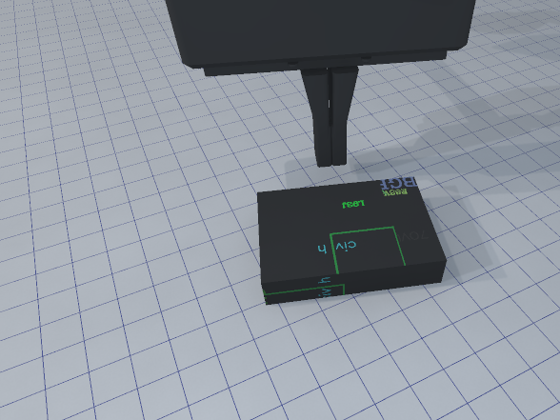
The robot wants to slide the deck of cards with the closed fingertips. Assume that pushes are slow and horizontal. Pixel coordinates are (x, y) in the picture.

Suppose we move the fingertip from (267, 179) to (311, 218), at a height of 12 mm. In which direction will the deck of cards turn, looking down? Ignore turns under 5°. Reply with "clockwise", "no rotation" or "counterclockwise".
counterclockwise
